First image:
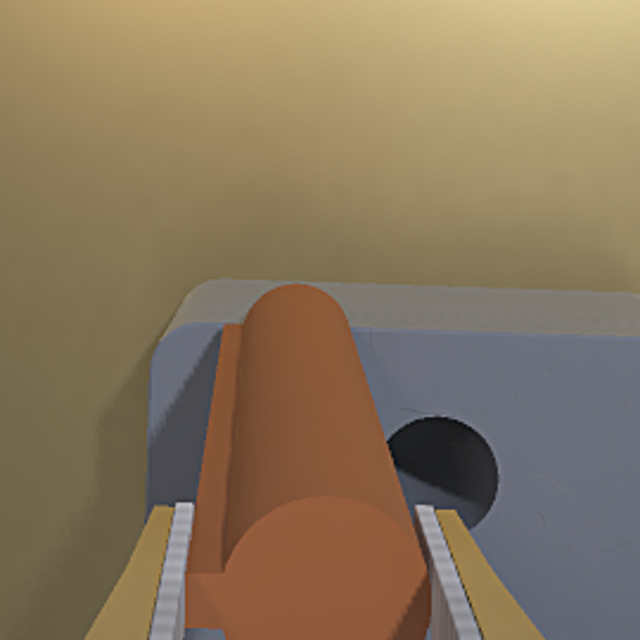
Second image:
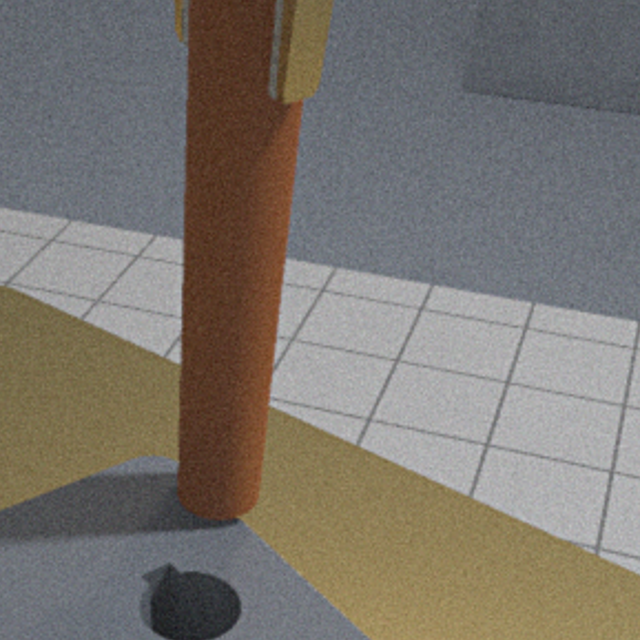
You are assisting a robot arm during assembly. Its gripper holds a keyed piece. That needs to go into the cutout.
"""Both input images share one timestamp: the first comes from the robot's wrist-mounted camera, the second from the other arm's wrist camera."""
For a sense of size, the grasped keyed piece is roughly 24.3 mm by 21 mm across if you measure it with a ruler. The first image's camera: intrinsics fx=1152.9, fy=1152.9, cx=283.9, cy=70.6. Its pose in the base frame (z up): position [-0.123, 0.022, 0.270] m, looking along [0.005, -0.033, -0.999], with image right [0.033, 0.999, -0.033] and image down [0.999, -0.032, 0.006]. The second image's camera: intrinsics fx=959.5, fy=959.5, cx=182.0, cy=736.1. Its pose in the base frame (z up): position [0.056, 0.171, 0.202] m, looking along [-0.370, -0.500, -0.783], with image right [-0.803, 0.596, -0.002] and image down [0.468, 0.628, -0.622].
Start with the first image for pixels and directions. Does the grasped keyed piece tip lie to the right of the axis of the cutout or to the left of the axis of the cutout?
Left

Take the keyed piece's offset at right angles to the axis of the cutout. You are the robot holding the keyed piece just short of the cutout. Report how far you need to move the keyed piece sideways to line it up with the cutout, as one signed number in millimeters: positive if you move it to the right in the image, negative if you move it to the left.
+23.4 mm

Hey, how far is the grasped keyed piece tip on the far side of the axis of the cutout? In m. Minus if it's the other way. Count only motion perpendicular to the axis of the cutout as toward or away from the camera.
-0.0309

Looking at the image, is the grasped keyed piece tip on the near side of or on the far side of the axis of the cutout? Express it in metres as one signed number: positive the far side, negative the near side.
-0.0309

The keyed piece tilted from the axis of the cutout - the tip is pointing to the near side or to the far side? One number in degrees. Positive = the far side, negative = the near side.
-1

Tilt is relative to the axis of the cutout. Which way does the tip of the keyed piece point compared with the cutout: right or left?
Left

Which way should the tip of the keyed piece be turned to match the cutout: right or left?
Right

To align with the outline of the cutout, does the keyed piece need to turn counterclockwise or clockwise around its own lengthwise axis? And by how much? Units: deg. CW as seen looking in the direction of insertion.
0°

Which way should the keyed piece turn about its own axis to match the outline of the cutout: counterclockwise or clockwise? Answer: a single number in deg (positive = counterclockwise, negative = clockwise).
0
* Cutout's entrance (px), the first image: [436, 477]
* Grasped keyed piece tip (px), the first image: [296, 338]
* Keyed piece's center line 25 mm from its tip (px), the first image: [300, 373]
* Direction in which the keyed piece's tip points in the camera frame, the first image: [-0.02, -0.01, 1.00]
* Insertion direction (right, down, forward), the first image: [0.03, -0.01, 1.00]
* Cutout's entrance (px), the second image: [190, 606]
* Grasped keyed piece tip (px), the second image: [218, 492]
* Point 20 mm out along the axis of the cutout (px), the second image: [190, 538]
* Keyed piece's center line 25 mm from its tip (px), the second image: [223, 407]
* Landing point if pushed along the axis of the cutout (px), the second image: [217, 502]
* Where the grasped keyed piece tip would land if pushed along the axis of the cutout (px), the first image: [296, 334]

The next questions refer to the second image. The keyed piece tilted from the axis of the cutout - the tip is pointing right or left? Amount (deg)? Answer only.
2° left
